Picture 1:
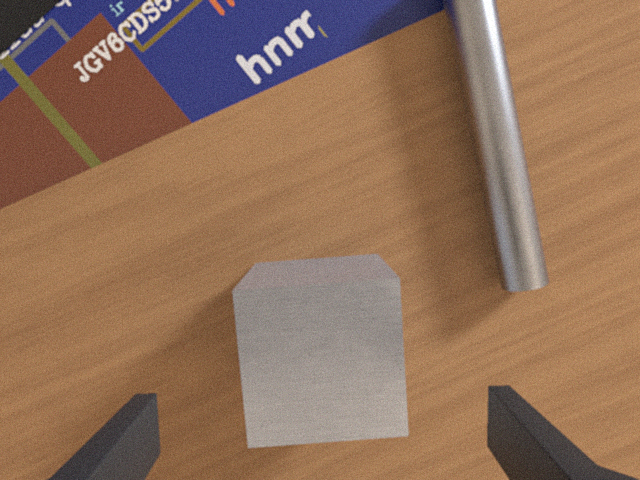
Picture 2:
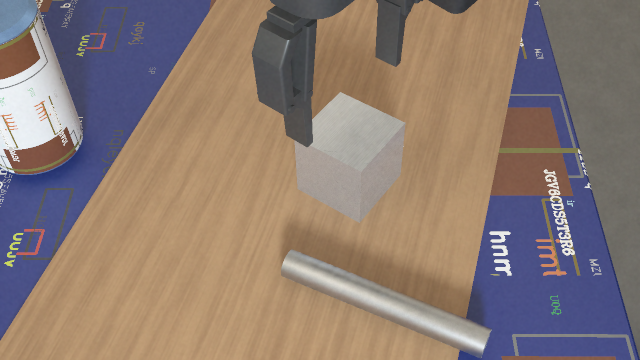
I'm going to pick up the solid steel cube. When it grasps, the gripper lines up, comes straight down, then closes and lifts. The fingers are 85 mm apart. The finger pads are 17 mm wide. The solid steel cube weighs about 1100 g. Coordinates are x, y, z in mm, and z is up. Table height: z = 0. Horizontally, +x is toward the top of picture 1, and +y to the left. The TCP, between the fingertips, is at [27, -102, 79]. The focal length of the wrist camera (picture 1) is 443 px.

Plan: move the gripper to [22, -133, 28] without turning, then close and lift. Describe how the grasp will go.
A finger hits the solid steel cube on the way in.
